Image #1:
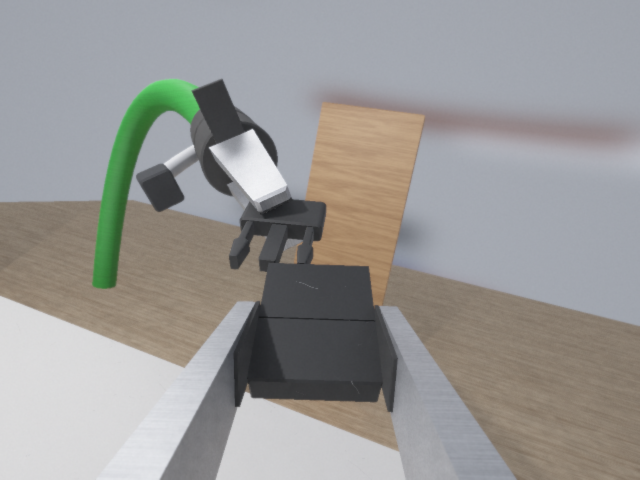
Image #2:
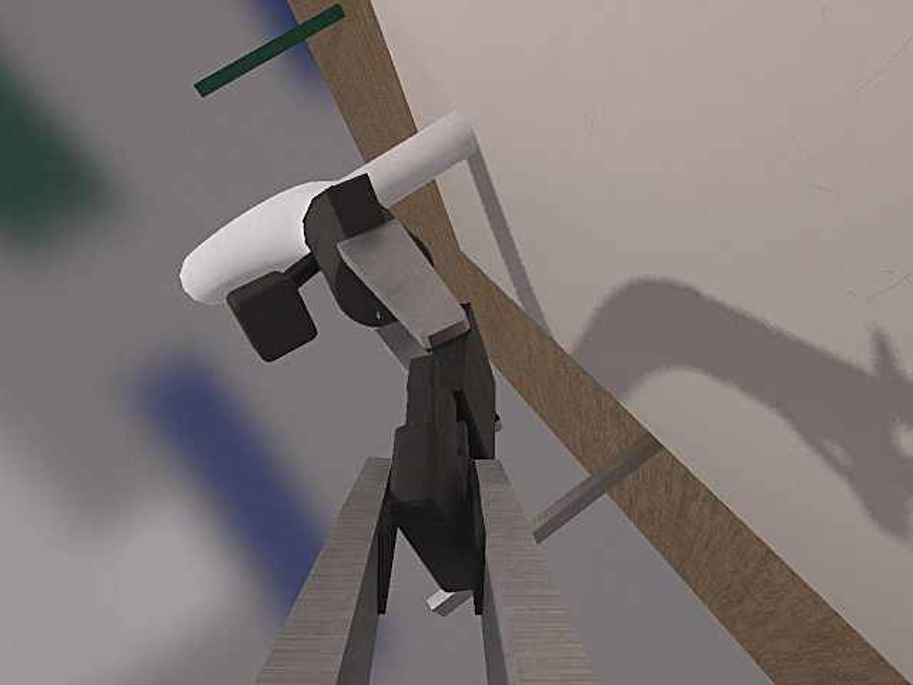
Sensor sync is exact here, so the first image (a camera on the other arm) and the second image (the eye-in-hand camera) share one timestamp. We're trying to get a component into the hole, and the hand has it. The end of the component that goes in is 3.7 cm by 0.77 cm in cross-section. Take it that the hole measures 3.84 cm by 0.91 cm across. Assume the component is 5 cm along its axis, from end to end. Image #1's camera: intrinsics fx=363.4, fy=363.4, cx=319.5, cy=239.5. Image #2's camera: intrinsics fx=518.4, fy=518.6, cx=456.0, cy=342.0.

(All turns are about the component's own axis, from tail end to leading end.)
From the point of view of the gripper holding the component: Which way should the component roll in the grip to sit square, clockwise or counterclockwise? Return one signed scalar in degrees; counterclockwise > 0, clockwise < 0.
-18.9
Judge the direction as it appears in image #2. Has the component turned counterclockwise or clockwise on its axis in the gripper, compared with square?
Counterclockwise
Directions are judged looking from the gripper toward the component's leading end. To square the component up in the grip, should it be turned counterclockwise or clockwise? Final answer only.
Clockwise
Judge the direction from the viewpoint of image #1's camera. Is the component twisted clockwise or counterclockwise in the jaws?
Clockwise
